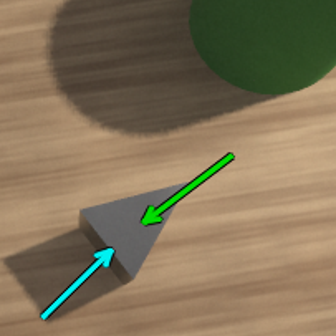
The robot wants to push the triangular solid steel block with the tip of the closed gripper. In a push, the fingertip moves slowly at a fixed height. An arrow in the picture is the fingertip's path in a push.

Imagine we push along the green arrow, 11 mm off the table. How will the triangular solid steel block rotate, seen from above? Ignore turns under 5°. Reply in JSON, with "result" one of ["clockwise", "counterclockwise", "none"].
{"result": "none"}
